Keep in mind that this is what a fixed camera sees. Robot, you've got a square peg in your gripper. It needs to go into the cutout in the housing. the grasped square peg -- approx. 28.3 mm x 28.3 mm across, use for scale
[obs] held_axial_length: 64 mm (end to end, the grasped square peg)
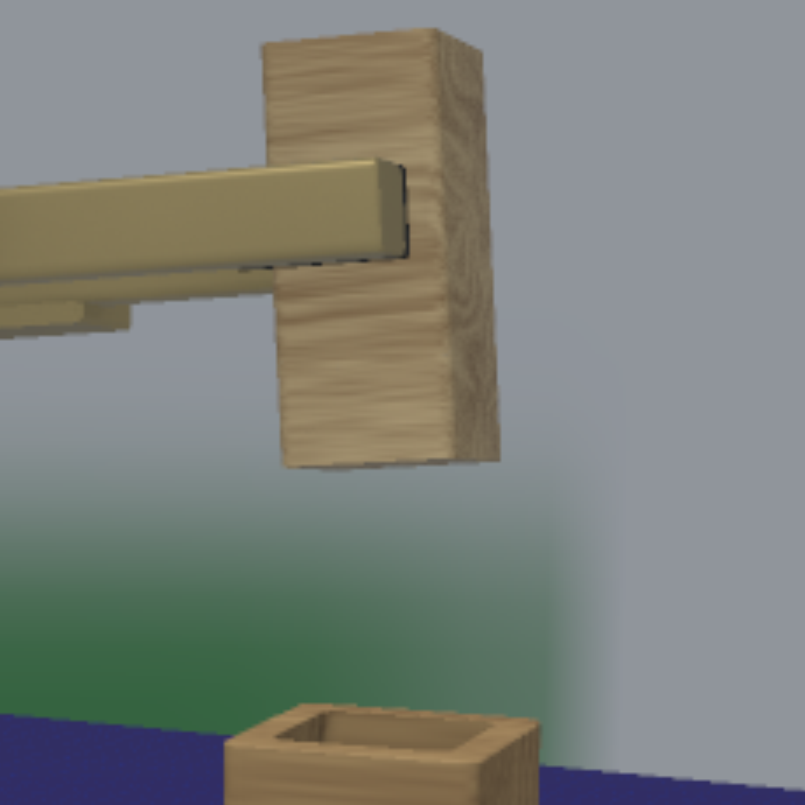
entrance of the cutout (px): (386,730)
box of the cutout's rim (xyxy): [268, 709, 499, 752]
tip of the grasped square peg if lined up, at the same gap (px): (391,462)
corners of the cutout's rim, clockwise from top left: (268,739), (326,709), (499,722), (449,752)
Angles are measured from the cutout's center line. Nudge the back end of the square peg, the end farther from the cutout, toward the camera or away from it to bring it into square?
Toward the camera
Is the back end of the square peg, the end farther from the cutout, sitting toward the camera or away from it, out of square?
Away from it
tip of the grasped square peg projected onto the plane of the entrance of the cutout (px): (387,733)
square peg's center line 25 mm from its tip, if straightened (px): (396,302)
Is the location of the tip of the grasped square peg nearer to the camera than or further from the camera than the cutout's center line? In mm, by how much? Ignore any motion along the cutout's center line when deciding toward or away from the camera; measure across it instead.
Hard to tell from this view: probably between 11.0 mm nearer and 2.0 mm further. A closer look or another angle would help.
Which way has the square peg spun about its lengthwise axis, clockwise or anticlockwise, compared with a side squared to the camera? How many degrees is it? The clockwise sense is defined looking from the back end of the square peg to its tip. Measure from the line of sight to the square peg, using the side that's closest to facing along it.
18 degrees clockwise
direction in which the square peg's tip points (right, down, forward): [0.05, 1.00, 0.06]
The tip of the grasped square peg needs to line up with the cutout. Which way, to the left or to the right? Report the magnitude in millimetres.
0.3 mm left
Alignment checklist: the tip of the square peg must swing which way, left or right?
left
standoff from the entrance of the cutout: 42.6 mm
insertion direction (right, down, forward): [-0.03, 0.98, 0.18]
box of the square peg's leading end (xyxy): [276, 457, 505, 470]
